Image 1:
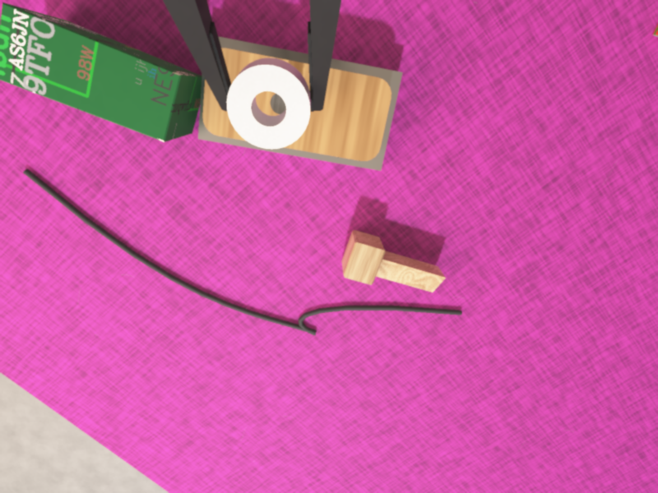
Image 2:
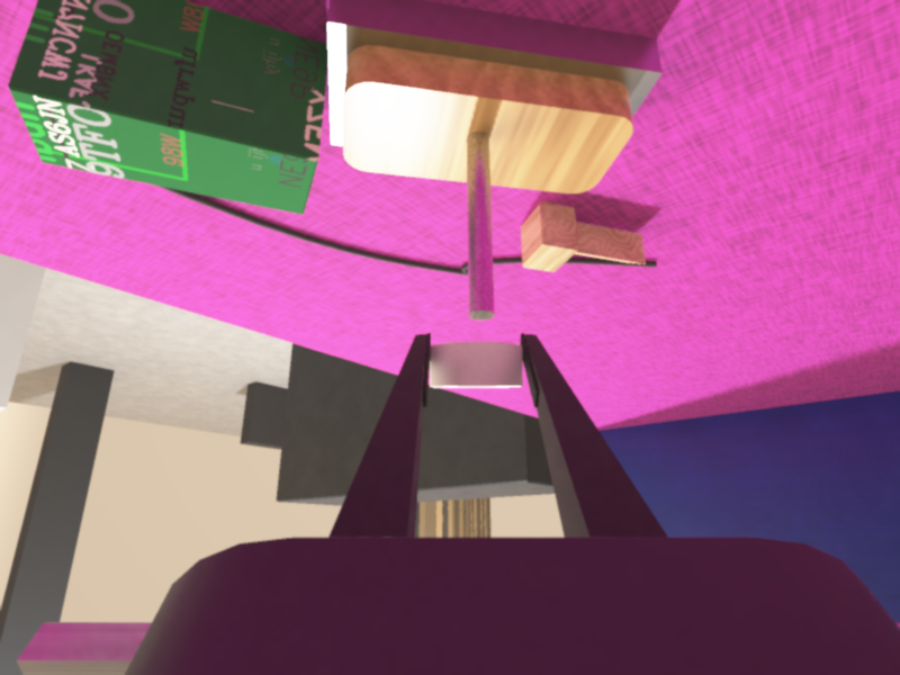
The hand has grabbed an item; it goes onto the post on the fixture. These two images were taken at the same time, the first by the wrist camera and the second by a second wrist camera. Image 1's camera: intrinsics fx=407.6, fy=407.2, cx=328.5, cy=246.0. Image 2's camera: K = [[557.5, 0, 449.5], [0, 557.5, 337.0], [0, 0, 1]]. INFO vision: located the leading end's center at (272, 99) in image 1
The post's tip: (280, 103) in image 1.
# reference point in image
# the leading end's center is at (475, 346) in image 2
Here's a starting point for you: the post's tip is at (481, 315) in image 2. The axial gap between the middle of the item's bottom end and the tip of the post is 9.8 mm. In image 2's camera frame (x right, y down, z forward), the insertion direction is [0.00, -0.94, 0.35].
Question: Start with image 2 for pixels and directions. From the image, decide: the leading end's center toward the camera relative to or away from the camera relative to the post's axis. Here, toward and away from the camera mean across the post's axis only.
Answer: Toward
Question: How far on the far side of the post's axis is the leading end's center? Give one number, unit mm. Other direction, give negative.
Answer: -1.6
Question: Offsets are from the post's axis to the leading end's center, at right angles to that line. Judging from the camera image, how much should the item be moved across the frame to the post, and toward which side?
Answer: 1.8 mm toward the right
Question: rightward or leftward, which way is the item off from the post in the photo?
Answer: leftward
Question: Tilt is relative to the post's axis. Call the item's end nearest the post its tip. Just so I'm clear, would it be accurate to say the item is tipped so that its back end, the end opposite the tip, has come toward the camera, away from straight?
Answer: No
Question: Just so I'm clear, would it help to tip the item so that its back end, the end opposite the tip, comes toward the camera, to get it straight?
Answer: Yes
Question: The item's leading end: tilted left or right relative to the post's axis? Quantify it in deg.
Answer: Right, 1 degree
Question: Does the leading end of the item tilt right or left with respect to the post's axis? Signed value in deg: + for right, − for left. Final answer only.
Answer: 1
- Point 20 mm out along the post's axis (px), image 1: (274, 105)
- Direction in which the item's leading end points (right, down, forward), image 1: [-0.02, -0.57, 0.82]
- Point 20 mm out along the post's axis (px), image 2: (483, 383)
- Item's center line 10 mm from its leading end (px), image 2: (476, 382)
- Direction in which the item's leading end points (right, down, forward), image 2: [0.00, -0.99, 0.11]
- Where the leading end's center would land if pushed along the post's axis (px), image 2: (475, 313)
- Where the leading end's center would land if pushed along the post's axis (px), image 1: (275, 99)
